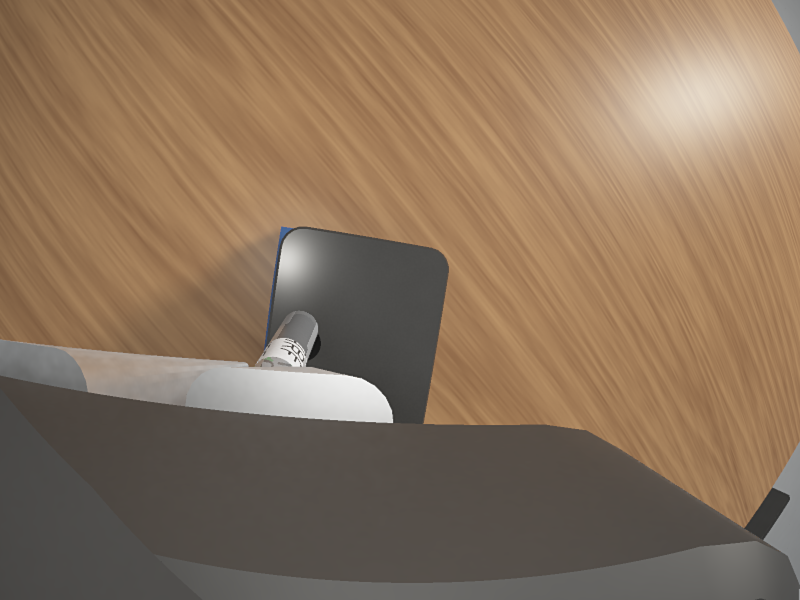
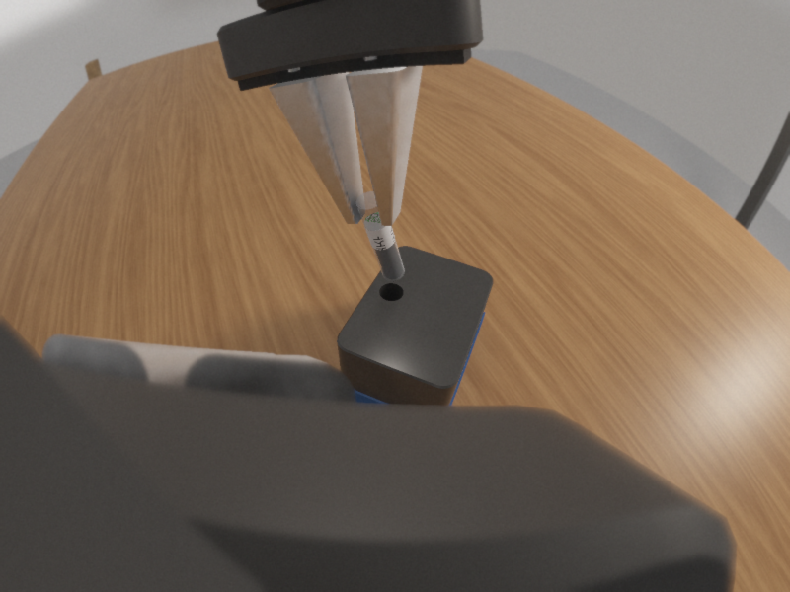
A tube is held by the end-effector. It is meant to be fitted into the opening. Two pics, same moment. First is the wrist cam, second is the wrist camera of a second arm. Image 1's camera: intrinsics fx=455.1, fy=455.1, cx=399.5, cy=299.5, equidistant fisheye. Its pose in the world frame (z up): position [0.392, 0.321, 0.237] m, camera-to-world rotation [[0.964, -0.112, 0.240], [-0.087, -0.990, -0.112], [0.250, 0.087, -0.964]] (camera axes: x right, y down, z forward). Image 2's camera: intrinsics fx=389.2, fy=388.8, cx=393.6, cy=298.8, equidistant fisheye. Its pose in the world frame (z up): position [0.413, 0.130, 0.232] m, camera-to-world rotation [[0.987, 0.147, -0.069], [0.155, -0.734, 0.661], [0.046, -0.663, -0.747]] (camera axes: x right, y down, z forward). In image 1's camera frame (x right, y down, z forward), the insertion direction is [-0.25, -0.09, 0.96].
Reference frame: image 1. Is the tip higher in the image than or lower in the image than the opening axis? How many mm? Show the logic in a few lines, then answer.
Tip at (300, 327), opening at (302, 343)
Gap along the axis ≈ 8.3 mm
Pushed straight in, it lands at (299, 324)
Its miss has a component of 19.5 px up in the image
Scale that way ≈ 2.52 px/mm
Offset = 19.5 / 2.52 = 7.7 mm
Final answer: higher, 7.7 mm
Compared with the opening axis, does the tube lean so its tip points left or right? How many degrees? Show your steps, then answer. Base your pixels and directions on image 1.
Tip at (300, 327)
30 mm back along its center line: (284, 358)
If it were straight, that would be at (304, 341)
The difference has a component of 19.9 px left
At about 3.2 px/mm, that's 19.9 / 3.2 = 6.2 mm
Its back end leans asin(6.2 / 30) = 12° that way, so its tip points right
Final answer: right, 12°
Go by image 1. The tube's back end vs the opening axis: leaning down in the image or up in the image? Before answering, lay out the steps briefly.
Tip at (300, 327)
30 mm back along its center line: (284, 358)
If it were straight, that would be at (304, 341)
The difference has a component of 17.3 px down in the image
At about 3.17 px/mm, that's 17.3 / 3.17 = 5.5 mm
Its back end leans asin(5.5 / 30) = 11° that way, so its tip points up in the image
Final answer: down
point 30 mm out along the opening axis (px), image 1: (306, 359)
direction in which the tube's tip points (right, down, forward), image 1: [-0.04, -0.27, 0.96]
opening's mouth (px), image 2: (391, 292)
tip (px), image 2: (393, 273)
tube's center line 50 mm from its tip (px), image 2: (373, 213)
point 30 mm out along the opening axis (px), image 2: (393, 255)
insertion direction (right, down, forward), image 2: [-0.05, 0.66, 0.75]
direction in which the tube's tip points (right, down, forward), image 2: [0.20, 0.55, 0.81]
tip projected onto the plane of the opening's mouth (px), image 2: (393, 282)
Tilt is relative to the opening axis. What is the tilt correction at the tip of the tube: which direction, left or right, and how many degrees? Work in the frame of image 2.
Left, 14°
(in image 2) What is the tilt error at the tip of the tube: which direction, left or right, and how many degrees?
Right, 14°
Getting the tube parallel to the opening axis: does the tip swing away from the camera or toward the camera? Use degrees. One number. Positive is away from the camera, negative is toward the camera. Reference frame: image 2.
-8
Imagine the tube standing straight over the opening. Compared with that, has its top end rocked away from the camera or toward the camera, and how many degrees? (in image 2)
Toward the camera, 8 degrees.
